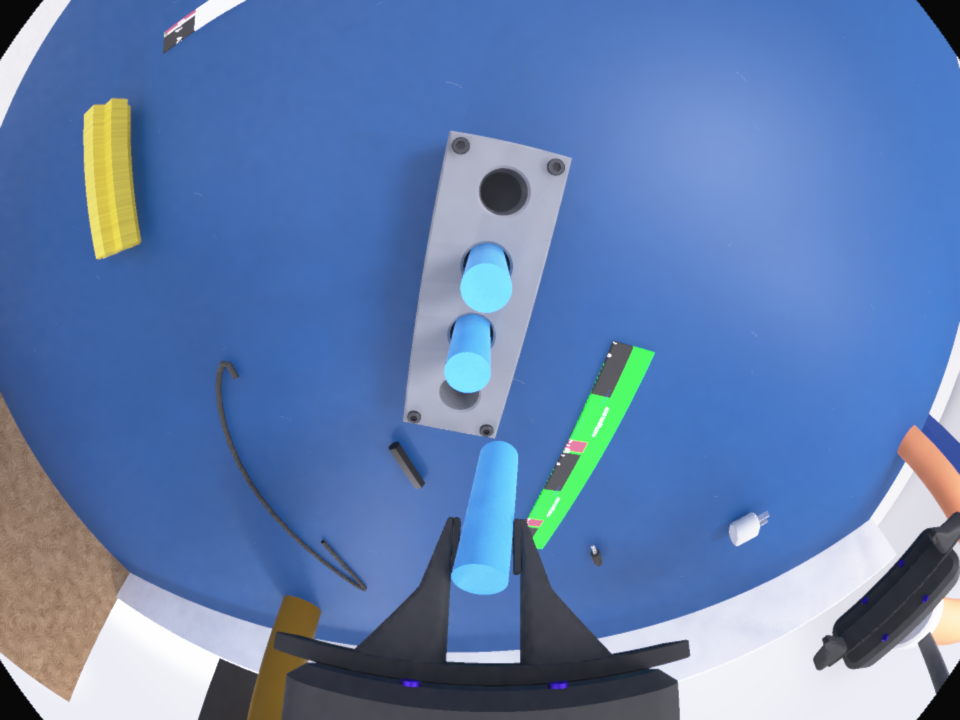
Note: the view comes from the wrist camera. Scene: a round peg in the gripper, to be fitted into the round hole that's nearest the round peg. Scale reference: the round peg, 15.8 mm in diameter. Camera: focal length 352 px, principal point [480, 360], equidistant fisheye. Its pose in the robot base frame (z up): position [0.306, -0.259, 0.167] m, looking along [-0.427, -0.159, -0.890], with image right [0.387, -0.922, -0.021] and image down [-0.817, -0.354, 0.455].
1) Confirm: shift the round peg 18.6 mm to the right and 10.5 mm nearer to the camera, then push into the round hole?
Not yet. That move goes the wrong way. Swing the round peg's tail end 6 deg to the right and 6 deg further from the camera, pivoting on its tip. Move the round peg 18.6 mm to the left and 10.5 mm nearer to the camera. Then slide it straight in.
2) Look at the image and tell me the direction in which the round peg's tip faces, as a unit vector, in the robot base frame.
[-0.07, -0.15, -0.99]
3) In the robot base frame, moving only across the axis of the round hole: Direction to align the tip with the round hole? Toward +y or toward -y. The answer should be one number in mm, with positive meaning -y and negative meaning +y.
-21.1
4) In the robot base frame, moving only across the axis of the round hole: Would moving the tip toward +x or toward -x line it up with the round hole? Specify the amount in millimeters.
+x, 3.3 mm
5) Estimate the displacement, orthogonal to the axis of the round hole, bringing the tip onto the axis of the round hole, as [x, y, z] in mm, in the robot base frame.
[3.3, 21.1, 0.0]
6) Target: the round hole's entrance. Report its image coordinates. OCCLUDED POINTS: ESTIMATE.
[458, 394]
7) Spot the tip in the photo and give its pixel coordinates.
[498, 456]
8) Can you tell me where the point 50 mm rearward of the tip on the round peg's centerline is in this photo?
[484, 551]
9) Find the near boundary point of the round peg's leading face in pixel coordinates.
[500, 441]
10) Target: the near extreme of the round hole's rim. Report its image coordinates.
[459, 377]
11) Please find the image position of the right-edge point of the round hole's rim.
[479, 395]
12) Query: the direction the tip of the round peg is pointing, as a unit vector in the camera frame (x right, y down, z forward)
[0.13, -0.34, 0.93]
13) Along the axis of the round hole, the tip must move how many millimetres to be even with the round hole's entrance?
29.8 mm
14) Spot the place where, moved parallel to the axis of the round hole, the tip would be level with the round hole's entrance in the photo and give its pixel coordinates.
[497, 414]
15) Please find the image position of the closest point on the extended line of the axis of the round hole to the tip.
[453, 435]
